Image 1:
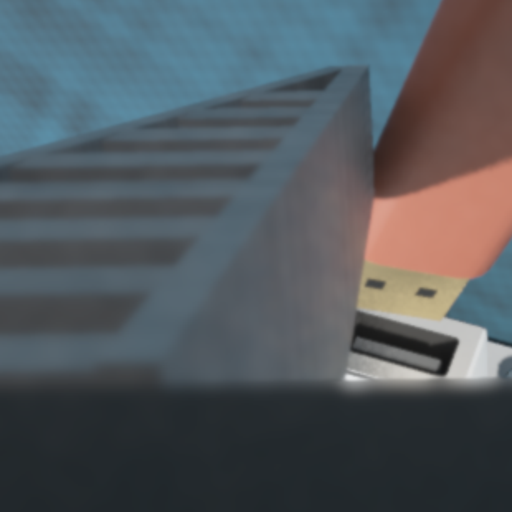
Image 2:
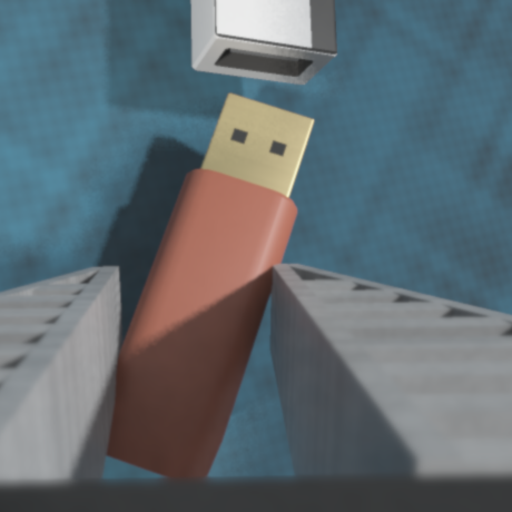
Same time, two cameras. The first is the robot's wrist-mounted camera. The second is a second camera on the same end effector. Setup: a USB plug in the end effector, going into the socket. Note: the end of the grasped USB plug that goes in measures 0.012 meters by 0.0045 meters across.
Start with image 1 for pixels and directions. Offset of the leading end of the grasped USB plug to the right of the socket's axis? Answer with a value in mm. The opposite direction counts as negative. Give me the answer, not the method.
-0.5
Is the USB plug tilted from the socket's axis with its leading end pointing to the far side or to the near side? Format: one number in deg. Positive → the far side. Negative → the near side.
9
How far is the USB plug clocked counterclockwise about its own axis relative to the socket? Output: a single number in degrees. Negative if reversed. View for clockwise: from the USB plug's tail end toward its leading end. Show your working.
Across its leading end, its midline runs from (331, 284) to (441, 303)
Matched to the socket, that would run from (335, 269) to (438, 319)
So it's rolled about 18° counterclockwise
=> 18
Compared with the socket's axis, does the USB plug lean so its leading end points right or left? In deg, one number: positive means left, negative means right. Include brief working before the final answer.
Leading end at (387, 294)
30 mm back along its center line: (481, 131)
If it were straight, that would be at (359, 94)
The difference has a component of 114.2 px right
At about 11.89 px/mm, that's 114.2 / 11.89 = 9.6 mm
Its tail end leans asin(9.6 / 30) = 19° that way, so its leading end points left
=> 19
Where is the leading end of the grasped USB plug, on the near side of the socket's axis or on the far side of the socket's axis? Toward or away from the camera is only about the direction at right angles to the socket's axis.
Far side
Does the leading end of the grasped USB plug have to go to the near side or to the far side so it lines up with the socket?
Near side
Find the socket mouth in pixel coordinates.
(398, 343)
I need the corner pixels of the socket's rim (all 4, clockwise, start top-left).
(353, 309), (461, 338), (445, 379), (335, 347)
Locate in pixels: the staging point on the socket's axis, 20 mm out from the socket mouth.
(383, 230)
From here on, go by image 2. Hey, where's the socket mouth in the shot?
(263, 63)
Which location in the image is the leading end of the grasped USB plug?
(269, 113)
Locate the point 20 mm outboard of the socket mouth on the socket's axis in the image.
(268, 208)
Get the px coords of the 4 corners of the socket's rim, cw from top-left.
(226, 47), (315, 60), (297, 77), (212, 65)
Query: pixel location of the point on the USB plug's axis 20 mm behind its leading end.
(223, 246)
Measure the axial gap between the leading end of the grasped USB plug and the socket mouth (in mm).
6.1
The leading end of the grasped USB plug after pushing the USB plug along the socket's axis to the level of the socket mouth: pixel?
(268, 70)
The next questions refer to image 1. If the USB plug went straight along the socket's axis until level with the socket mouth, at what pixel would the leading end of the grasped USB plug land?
(391, 325)
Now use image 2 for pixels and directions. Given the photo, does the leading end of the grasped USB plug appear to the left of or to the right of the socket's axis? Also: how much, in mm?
0.6 mm right
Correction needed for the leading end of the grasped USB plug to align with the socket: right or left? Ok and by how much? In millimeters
0.6 mm left
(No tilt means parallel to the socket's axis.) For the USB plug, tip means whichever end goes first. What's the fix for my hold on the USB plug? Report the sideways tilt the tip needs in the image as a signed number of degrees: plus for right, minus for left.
-19°
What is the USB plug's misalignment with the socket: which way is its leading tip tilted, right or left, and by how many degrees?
Right, 19 degrees
